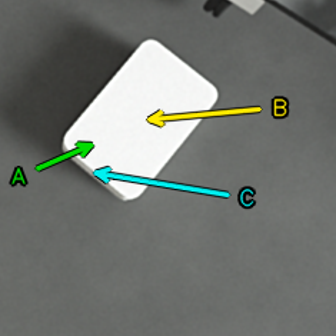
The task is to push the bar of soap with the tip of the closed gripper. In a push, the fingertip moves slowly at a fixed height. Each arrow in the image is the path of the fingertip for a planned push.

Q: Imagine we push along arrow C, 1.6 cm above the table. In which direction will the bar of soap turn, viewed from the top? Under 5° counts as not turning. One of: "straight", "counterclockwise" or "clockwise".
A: clockwise
